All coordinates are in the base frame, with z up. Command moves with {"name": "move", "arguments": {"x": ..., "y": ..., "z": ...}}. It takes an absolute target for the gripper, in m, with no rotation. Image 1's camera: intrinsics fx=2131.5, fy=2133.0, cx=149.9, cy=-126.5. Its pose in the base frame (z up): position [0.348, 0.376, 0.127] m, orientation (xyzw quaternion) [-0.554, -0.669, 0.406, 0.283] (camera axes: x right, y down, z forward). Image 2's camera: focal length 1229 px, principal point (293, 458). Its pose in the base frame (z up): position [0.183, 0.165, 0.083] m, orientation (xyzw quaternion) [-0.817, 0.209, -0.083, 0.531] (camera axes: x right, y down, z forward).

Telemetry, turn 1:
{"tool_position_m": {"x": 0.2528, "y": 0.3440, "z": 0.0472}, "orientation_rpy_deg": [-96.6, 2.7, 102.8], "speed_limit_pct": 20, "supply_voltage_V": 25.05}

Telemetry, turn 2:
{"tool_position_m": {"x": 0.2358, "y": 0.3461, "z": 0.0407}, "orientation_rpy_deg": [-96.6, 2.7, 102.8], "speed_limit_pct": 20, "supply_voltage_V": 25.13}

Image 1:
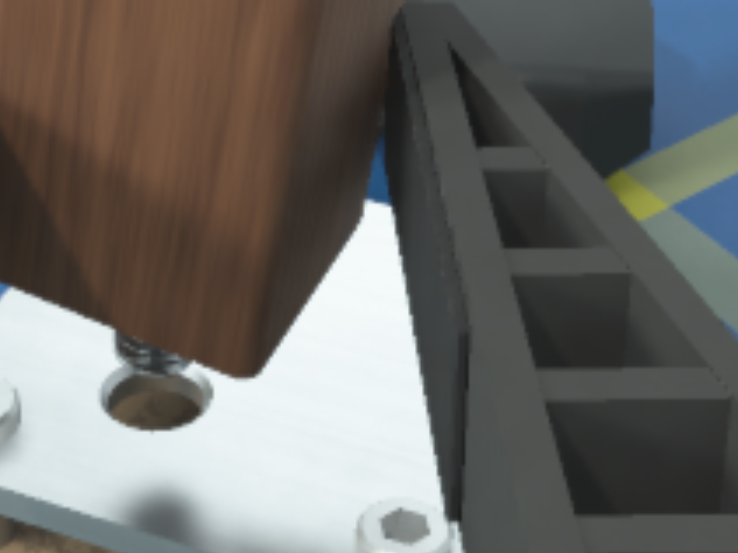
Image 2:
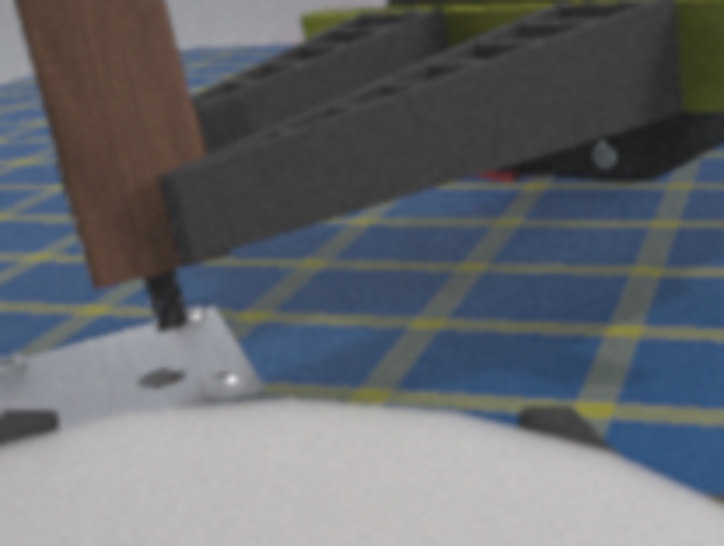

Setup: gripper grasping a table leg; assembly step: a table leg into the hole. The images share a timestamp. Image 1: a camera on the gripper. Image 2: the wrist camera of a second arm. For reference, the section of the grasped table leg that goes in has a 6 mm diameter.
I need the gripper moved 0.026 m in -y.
{"name": "move", "arguments": {"x": 0.2358, "y": 0.3201, "z": 0.0407}}
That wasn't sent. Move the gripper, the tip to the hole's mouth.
{"name": "move", "arguments": {"x": 0.2326, "y": 0.3450, "z": 0.0333}}
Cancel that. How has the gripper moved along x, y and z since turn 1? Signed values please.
{"x": -0.0170, "y": 0.0021, "z": -0.0065}
